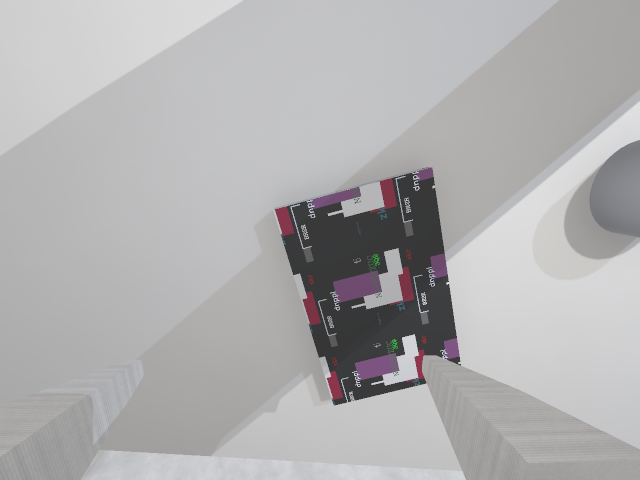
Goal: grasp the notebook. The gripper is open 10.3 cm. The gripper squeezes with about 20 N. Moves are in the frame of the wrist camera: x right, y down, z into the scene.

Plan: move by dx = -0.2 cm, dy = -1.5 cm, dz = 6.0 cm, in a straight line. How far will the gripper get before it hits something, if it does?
All the way

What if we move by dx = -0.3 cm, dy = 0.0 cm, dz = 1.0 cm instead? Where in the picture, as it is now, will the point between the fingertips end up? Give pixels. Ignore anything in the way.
[279, 353]

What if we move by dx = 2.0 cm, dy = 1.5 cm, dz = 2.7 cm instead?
[335, 368]
